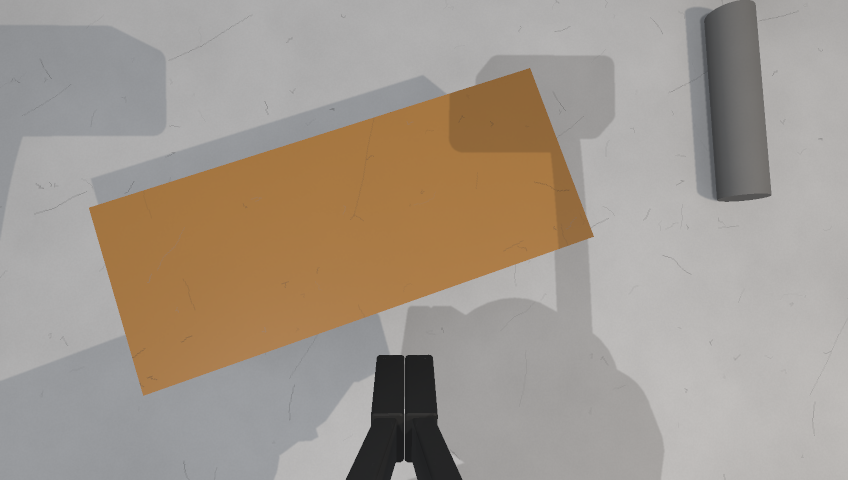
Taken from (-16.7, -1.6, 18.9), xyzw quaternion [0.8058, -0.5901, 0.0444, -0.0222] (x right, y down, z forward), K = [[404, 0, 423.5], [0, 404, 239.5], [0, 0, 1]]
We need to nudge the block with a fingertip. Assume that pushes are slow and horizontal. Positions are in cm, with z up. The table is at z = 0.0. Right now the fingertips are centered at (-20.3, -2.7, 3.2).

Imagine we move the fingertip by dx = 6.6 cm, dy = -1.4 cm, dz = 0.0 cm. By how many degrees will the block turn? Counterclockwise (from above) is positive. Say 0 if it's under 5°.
18

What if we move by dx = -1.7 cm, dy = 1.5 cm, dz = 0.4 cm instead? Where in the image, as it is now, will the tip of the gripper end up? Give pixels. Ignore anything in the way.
(352, 413)

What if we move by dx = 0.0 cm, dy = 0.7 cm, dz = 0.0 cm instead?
(386, 371)

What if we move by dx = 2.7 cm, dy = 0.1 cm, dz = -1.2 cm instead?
(422, 305)
